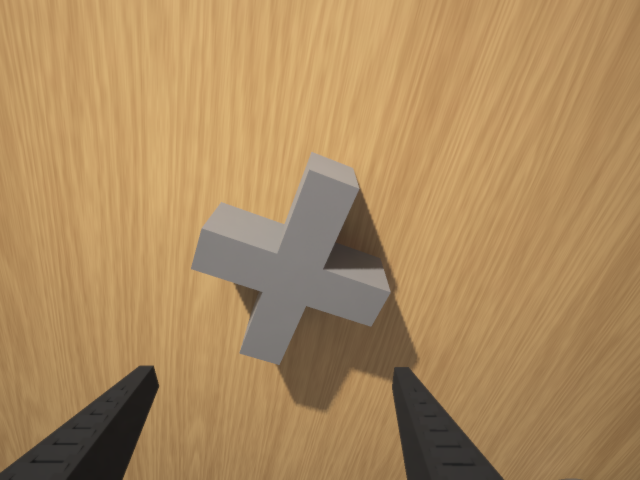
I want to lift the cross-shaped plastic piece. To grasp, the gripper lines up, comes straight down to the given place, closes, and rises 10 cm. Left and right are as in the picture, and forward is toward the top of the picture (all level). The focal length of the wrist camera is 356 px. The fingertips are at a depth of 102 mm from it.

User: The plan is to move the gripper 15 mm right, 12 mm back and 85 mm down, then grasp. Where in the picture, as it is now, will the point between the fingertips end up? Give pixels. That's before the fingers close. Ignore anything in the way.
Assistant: (325, 265)

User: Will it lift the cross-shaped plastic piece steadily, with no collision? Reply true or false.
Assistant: false

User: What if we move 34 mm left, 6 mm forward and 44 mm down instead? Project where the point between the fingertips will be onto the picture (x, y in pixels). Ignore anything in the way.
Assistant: (200, 277)

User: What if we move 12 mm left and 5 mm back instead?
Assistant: (233, 388)

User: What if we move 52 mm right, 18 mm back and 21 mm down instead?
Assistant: (427, 369)
